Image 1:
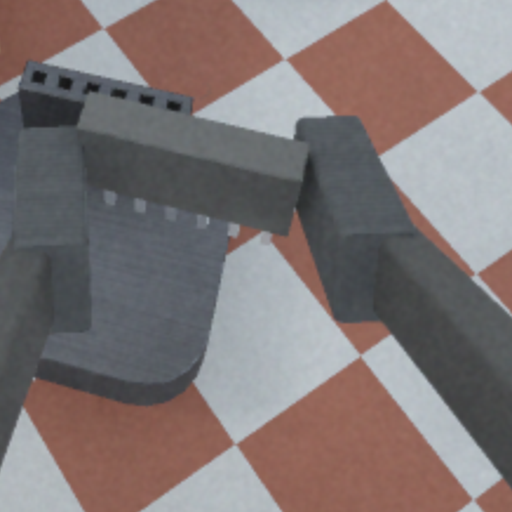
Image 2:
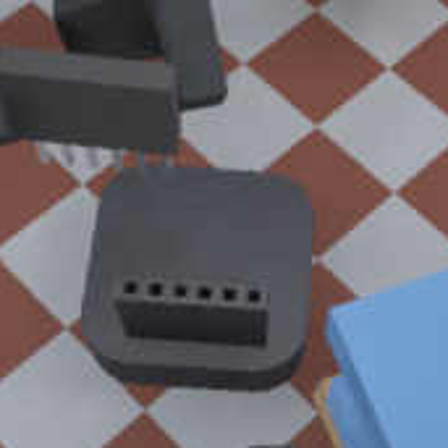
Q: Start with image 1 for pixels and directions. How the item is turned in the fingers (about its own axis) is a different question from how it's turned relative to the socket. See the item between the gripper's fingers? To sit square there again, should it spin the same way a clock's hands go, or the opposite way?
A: It should spin the opposite way to a clock's hands, by 18.9°.
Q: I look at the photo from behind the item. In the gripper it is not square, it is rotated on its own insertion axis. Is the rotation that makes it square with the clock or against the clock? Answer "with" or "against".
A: against
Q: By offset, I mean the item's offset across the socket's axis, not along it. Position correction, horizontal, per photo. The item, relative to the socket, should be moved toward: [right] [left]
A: Left
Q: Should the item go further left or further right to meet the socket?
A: left
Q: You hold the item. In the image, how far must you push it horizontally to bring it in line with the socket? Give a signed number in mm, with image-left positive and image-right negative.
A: +15 mm
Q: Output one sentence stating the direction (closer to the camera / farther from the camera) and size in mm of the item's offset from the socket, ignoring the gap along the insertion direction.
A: The item is 27 mm closer to the camera.
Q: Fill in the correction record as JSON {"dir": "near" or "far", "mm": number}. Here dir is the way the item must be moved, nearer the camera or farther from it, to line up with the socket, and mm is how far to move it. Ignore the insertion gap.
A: {"dir": "far", "mm": 27}
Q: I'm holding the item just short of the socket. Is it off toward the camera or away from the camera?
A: It's off toward the camera.
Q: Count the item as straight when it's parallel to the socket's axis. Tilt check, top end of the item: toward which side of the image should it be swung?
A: Right
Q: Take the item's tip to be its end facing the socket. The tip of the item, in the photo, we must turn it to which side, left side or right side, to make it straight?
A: left
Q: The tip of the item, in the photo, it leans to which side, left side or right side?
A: right
